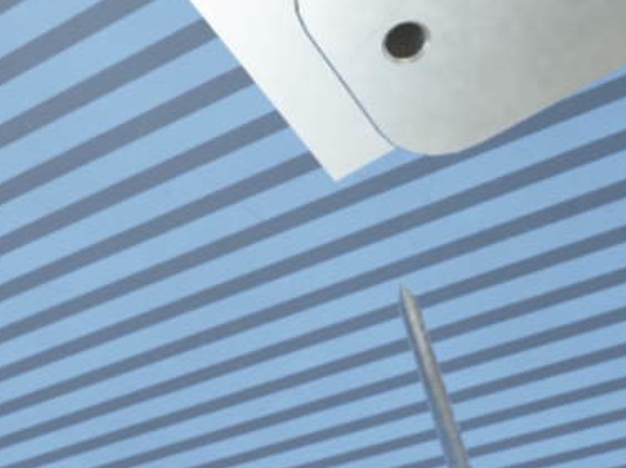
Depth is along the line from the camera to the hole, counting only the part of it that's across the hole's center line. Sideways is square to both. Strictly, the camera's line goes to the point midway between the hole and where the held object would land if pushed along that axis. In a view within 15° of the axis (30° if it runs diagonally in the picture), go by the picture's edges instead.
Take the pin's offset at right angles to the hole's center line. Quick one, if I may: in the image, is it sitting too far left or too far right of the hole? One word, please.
left
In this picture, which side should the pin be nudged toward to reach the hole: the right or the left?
It should be nudged toward the right.
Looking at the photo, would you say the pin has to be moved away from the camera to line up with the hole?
No
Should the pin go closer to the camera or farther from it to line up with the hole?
Closer
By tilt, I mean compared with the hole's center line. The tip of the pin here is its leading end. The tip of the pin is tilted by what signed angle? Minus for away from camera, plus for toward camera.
+4°
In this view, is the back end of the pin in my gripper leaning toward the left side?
No
